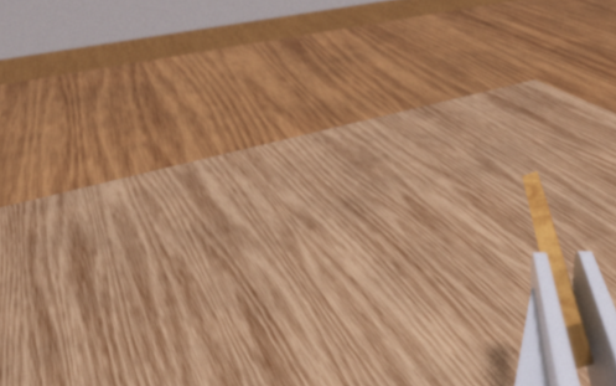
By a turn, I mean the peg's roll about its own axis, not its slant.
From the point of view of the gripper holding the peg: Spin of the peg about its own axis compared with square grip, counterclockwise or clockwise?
Counterclockwise

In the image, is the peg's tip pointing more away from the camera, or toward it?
Away

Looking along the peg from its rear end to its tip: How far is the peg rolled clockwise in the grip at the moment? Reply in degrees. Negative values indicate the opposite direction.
-17

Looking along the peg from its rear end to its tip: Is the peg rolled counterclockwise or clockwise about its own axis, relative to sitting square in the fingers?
Counterclockwise

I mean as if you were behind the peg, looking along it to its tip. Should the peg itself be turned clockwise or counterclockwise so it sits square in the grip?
Clockwise
